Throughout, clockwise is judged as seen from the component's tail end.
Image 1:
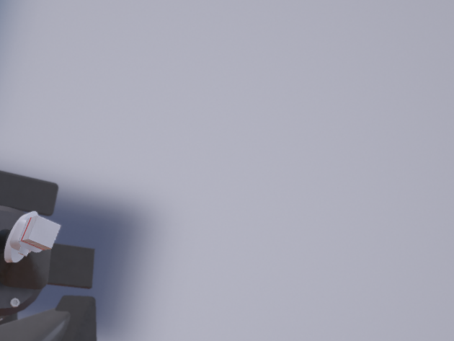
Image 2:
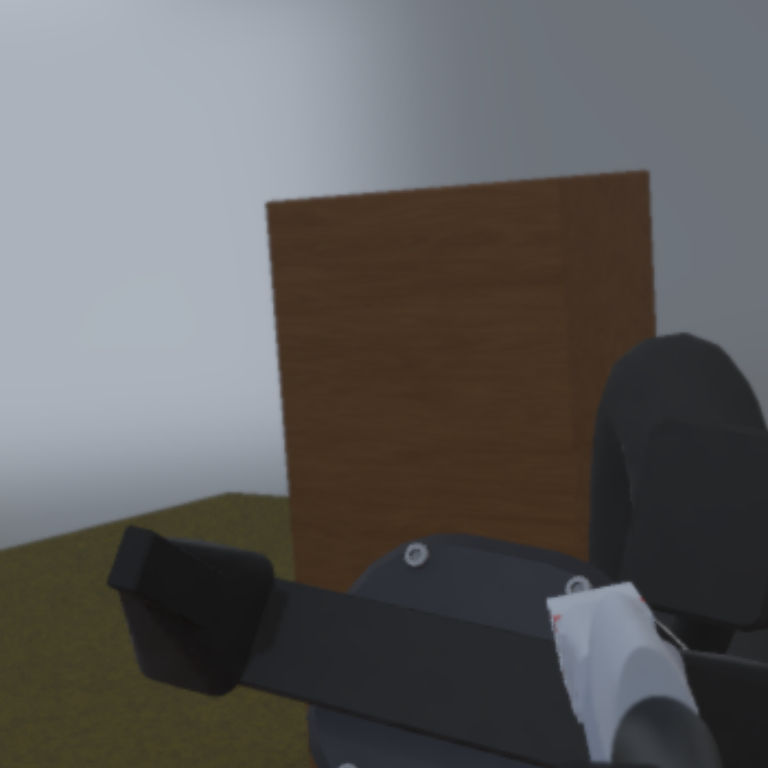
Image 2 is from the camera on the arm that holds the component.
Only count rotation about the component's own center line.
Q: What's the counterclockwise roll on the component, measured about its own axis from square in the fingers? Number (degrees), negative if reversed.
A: 15

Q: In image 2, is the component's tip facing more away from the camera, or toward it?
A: away

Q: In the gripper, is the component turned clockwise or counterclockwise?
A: counterclockwise
